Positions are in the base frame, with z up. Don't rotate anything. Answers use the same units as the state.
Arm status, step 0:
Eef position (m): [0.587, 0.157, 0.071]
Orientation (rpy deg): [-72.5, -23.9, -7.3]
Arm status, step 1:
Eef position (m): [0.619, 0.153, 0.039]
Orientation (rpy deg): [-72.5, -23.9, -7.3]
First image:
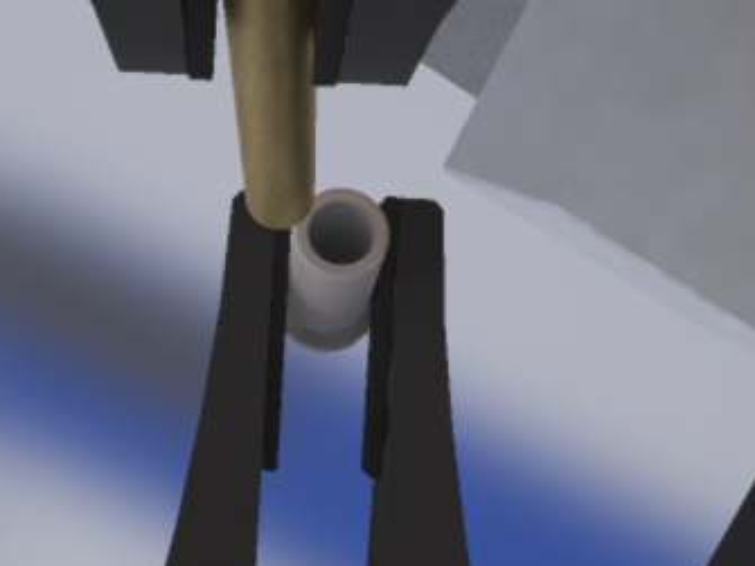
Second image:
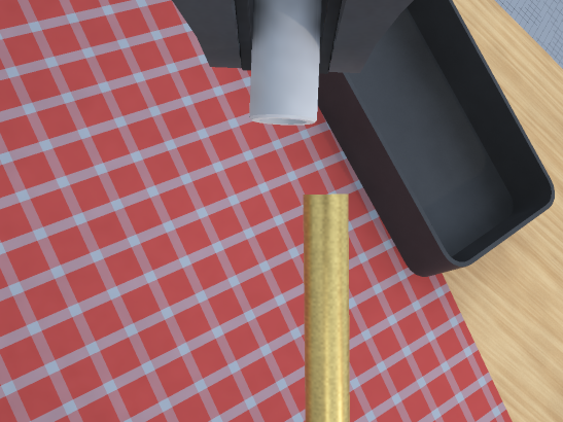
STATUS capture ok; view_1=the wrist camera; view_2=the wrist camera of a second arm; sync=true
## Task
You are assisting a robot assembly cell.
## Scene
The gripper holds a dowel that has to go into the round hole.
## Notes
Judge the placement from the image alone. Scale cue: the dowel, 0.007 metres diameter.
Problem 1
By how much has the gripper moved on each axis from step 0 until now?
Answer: [0.032, -0.004, -0.032]
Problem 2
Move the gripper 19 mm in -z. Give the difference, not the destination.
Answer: [0.000, 0.000, -0.019]
